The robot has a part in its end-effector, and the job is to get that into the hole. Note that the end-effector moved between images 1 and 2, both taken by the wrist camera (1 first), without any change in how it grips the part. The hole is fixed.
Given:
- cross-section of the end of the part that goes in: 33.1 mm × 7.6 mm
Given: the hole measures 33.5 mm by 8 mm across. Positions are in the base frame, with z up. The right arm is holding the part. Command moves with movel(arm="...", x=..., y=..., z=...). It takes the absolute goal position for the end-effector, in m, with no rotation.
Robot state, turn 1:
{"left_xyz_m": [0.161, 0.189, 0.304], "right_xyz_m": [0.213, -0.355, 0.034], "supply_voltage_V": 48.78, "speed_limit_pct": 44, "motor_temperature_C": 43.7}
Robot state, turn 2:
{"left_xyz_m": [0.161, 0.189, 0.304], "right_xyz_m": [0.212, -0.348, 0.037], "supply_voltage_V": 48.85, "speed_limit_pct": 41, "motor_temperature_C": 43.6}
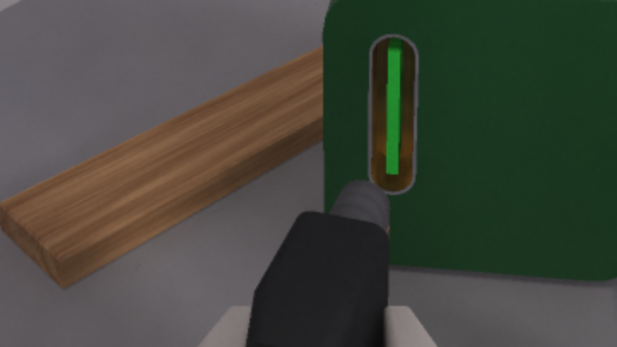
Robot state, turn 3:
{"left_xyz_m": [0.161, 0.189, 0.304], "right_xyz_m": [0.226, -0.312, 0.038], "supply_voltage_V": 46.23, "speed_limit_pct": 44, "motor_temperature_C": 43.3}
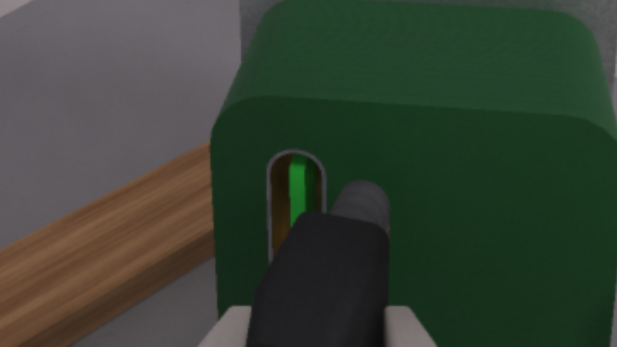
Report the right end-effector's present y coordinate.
-0.312 m
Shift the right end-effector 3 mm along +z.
movel(arm="right", x=0.226, y=-0.312, z=0.041)
